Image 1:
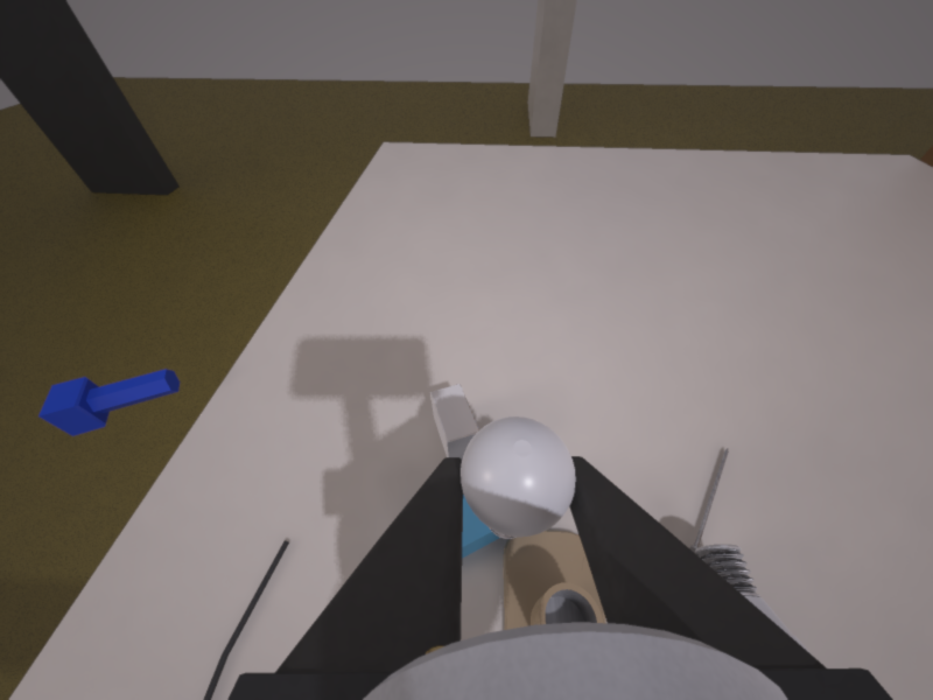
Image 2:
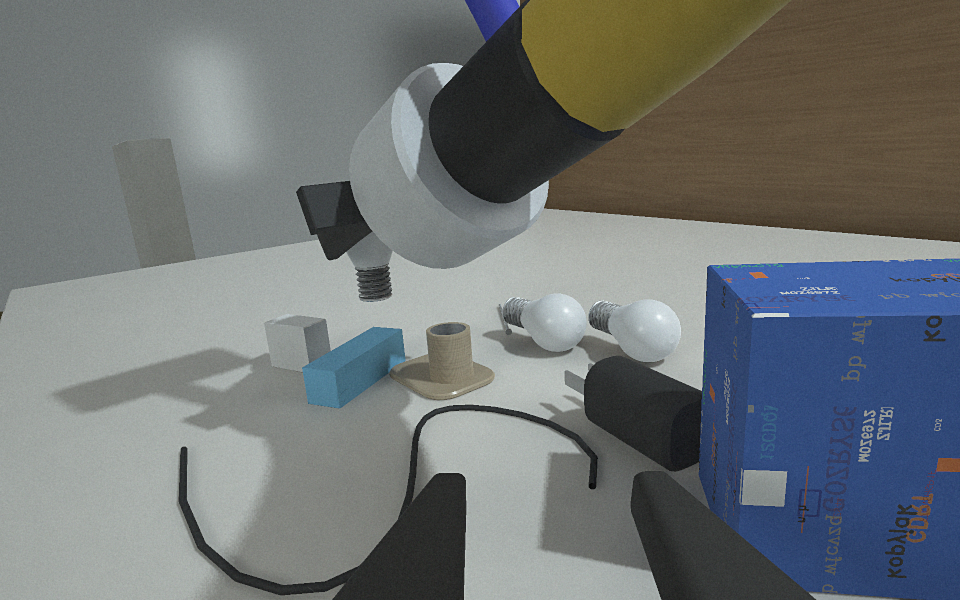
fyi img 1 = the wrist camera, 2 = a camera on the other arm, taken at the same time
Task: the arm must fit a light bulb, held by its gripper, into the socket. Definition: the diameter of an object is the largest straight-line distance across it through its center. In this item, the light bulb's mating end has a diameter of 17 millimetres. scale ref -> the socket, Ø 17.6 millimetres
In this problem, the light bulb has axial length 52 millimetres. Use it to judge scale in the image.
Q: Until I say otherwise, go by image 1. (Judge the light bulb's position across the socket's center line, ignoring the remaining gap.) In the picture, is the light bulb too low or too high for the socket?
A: It's too high in the picture.
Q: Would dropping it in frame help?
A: Yes
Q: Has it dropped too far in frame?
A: No
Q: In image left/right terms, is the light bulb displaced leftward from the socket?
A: Yes
